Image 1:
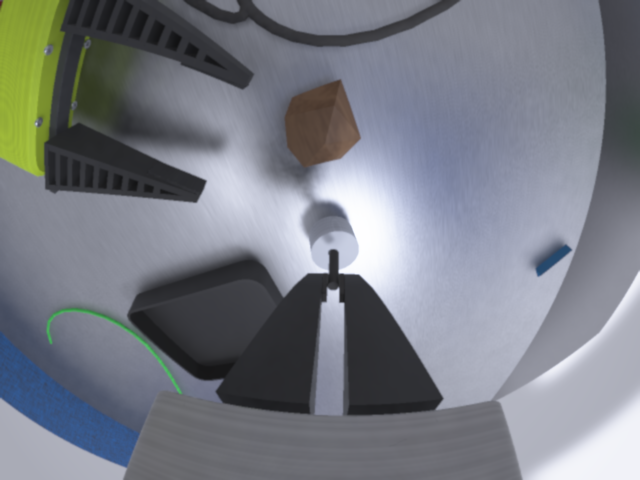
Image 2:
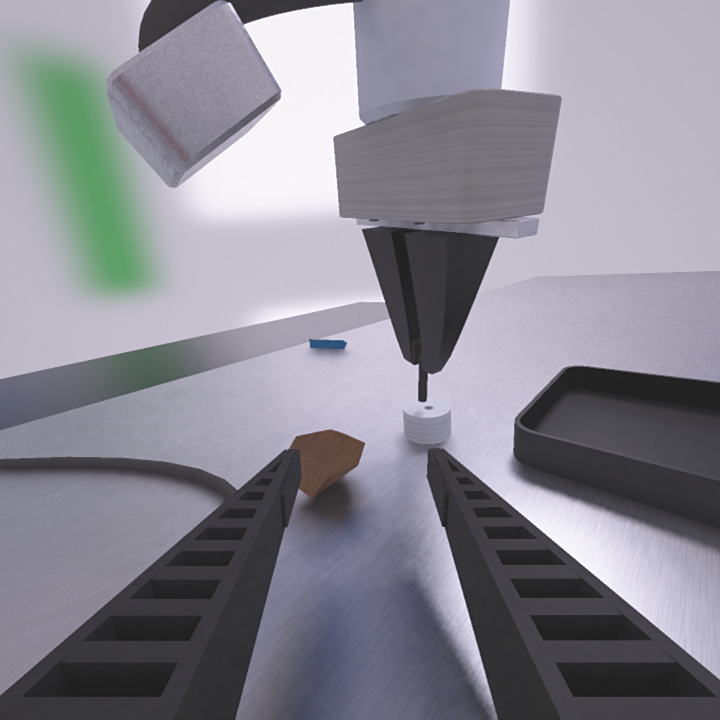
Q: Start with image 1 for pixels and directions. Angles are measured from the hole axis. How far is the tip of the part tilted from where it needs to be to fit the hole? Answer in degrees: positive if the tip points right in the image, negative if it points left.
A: +9°

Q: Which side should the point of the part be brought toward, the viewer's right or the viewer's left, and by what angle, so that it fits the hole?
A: The viewer's left, 9°

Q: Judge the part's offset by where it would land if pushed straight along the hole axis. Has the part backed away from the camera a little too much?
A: No

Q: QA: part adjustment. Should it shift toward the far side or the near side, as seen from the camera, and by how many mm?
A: Far side, 5 mm

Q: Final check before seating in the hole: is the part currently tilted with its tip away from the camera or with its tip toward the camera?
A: It is tilted with its tip 6° away from the camera.

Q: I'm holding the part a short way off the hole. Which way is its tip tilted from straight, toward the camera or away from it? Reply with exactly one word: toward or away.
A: away
